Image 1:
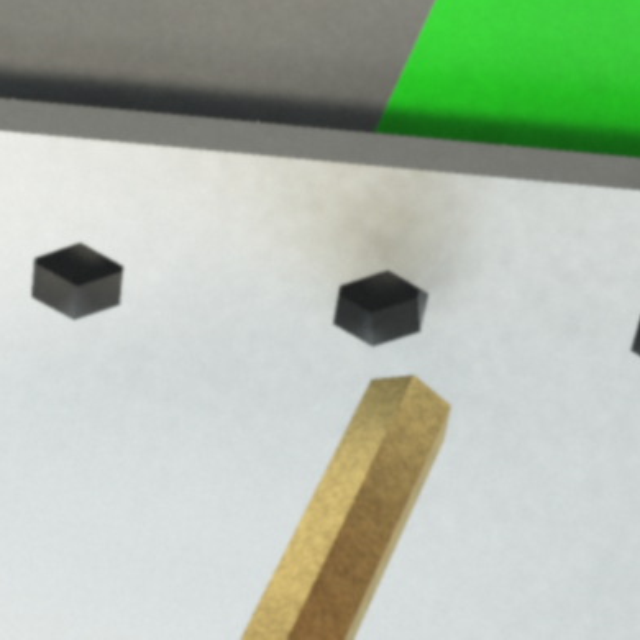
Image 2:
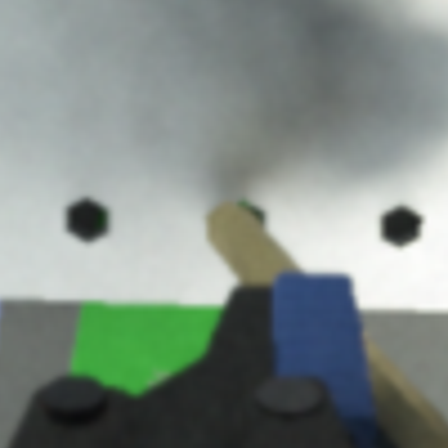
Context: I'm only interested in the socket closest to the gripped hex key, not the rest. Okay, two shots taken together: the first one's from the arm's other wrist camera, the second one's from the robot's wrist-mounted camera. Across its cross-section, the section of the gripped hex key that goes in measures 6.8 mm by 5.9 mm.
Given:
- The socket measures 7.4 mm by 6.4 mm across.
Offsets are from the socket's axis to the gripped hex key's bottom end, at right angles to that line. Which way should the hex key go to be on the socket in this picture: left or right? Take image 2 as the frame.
right
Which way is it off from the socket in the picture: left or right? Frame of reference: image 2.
Left
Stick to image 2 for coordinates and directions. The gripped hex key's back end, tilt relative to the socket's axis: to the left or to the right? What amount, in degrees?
Right, 21°
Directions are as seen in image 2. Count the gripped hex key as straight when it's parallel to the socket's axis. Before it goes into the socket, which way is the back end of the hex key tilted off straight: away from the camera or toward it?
The back end is tilted 3° toward the camera.
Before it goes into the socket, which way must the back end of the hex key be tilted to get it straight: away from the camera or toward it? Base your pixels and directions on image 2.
The back end must be tilted 3° away from the camera.
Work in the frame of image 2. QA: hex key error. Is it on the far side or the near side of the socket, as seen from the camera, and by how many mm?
Near side, 3.0 mm
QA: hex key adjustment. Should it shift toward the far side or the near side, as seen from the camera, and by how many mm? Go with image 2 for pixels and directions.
Far side, 3.0 mm
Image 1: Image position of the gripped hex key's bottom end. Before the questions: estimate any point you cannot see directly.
(409,405)
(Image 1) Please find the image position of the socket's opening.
(380,308)
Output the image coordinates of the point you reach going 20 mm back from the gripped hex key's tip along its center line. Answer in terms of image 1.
(313,608)
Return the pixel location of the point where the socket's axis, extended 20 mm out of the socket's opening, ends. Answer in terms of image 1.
(393,514)
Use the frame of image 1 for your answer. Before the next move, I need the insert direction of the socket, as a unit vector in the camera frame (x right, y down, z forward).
[0.02, -0.61, 0.79]
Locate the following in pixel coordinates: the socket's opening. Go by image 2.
(243,224)
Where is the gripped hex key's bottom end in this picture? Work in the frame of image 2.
(225,222)
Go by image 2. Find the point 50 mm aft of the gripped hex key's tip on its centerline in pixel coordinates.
(401,426)
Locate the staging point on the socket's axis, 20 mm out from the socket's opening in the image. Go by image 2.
(240,294)
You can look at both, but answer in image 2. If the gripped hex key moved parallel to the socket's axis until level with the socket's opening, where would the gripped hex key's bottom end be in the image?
(227,203)
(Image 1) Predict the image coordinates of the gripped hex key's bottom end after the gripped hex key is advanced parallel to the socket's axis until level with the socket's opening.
(405,344)
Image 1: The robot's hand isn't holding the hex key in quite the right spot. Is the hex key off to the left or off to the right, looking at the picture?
It's off to the right.
